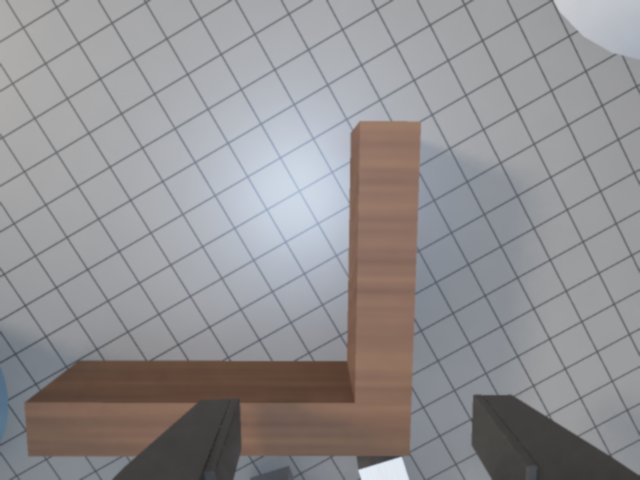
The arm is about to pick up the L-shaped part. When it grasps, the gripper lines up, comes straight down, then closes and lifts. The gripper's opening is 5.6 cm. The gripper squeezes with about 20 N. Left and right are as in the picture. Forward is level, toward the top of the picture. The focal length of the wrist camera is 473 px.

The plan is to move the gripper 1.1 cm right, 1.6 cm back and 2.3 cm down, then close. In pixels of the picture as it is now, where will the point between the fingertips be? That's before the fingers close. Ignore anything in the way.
(387, 434)

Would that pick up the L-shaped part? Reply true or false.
false

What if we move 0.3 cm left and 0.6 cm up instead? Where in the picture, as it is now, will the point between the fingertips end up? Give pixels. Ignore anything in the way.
(348, 435)
